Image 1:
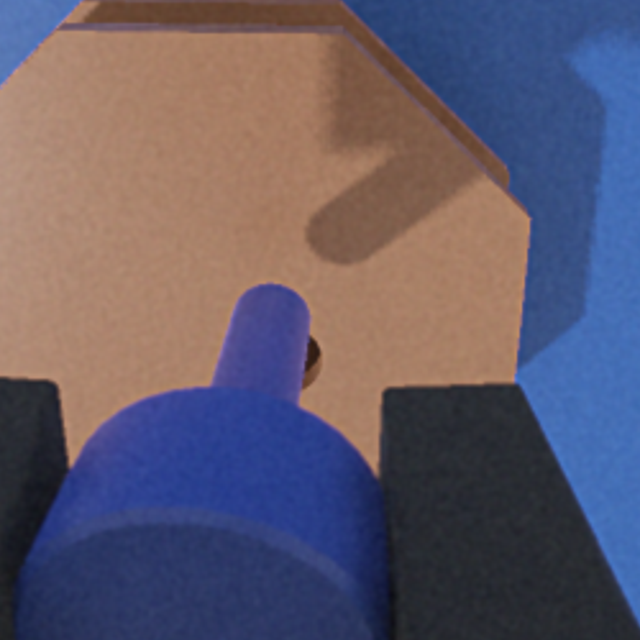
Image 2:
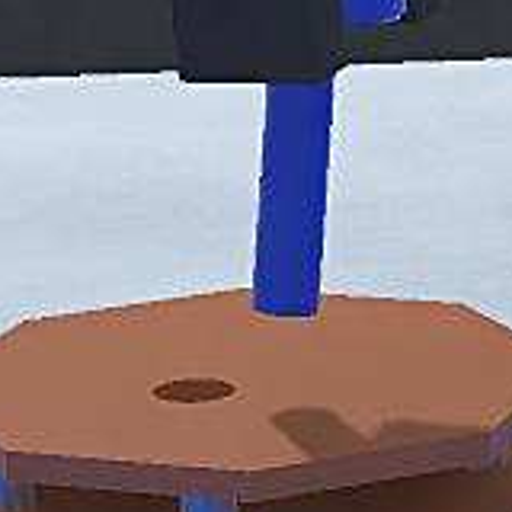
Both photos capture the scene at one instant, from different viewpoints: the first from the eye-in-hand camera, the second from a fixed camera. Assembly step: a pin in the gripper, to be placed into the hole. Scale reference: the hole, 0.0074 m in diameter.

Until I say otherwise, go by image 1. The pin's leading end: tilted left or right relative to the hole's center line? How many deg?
Right, 4 deg
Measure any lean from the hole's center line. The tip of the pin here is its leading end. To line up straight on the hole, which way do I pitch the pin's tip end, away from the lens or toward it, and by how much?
Toward the lens, 5°
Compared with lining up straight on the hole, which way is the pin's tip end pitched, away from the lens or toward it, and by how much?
Away from the lens, 5°
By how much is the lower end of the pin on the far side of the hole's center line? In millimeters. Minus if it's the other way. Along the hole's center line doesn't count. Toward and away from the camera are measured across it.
-8.8
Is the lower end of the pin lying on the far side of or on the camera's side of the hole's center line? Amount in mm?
Camera's side, 8.8 mm
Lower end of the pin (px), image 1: [271, 318]
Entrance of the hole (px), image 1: [280, 360]
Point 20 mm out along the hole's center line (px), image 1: [274, 507]
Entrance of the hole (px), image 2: [193, 390]
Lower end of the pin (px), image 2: [284, 308]
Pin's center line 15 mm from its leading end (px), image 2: [296, 140]
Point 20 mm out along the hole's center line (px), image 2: [184, 168]
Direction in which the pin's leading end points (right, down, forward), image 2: [-0.07, 1.00, 0.05]
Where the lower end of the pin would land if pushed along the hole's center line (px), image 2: [288, 396]
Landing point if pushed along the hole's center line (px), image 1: [274, 271]
